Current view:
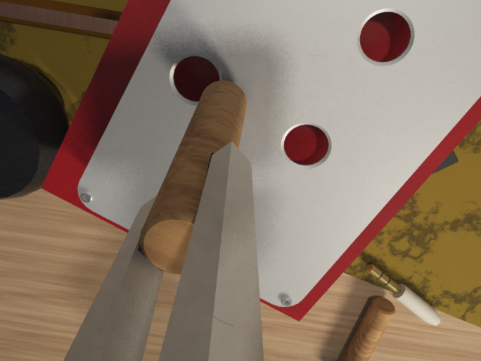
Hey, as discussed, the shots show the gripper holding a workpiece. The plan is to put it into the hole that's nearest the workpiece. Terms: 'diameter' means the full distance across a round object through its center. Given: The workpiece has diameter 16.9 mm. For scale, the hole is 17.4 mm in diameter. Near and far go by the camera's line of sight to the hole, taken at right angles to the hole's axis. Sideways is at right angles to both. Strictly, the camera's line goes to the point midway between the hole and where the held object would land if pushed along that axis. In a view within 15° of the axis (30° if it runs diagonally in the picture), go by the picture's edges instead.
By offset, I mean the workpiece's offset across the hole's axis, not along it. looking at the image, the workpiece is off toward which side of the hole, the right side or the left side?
the right side
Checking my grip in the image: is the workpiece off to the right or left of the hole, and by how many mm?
Right, 12.7 mm
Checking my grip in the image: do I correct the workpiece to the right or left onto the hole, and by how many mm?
Left, 12.7 mm
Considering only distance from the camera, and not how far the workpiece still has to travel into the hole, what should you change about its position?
Move it closer to the camera
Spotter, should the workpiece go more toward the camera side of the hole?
Yes
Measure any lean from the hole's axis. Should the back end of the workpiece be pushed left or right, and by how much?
Left, 2°
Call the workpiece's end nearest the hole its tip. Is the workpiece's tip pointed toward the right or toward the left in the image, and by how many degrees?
Toward the left, 2°
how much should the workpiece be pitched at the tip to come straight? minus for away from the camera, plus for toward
-2°
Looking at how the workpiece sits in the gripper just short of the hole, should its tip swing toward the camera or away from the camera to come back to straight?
Its tip should swing 2° away from the camera.
